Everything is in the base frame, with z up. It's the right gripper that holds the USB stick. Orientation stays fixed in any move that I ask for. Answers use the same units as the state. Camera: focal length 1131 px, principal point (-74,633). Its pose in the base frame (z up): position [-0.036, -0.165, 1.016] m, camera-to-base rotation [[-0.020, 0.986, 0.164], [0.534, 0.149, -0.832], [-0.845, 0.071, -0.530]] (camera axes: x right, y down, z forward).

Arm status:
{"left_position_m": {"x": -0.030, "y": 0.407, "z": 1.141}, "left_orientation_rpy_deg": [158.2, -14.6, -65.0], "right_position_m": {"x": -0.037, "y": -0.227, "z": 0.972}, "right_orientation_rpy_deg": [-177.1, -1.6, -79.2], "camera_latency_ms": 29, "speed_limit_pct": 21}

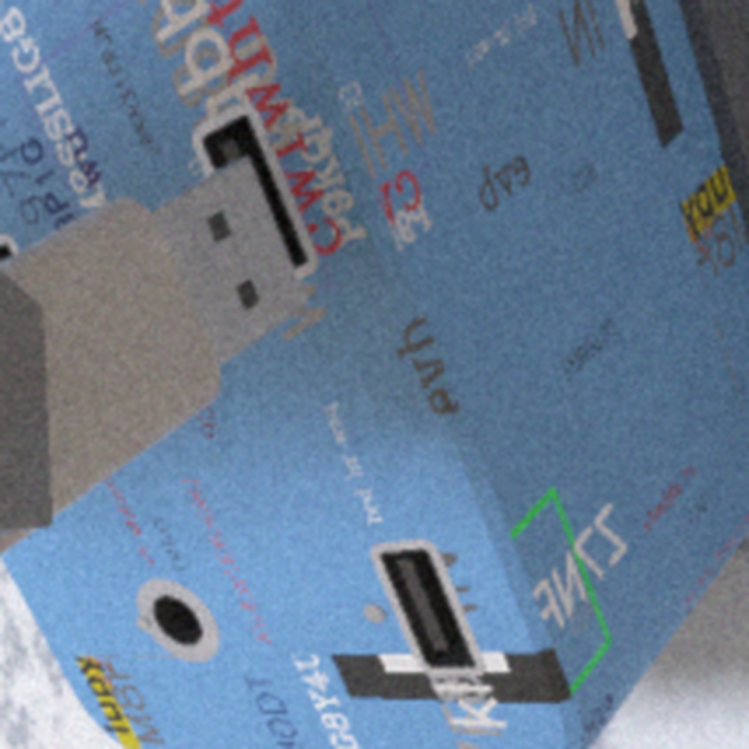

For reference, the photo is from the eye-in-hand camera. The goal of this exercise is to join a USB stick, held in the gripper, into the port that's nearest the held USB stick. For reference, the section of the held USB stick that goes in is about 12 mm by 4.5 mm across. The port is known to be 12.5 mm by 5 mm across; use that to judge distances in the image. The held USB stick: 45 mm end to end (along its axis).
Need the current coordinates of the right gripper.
{"x": -0.037, "y": -0.227, "z": 0.972}

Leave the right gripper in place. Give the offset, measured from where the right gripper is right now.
{"x": 0.000, "y": 0.000, "z": 0.000}
